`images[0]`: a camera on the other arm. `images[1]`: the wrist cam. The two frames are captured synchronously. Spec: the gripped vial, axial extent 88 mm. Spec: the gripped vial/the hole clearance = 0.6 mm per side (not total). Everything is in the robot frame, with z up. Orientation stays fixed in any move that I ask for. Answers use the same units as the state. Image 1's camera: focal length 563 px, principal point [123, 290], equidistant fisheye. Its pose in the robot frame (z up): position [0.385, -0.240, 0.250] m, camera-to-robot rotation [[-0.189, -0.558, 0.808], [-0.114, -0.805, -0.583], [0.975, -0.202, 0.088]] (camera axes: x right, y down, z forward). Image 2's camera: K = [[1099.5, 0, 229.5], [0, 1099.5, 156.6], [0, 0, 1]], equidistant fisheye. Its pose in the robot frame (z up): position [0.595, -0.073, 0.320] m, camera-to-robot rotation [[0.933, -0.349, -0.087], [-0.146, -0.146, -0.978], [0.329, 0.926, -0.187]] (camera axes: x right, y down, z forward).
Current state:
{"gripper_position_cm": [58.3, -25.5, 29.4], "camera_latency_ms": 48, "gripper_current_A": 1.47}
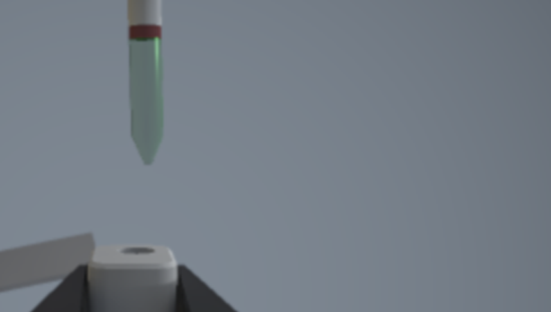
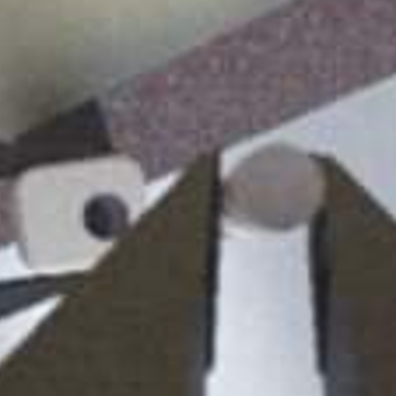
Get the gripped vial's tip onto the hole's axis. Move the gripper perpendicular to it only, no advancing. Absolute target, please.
[56.6, -24.8, 28.7]
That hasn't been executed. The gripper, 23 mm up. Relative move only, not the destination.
[0.0, 0.0, 2.3]
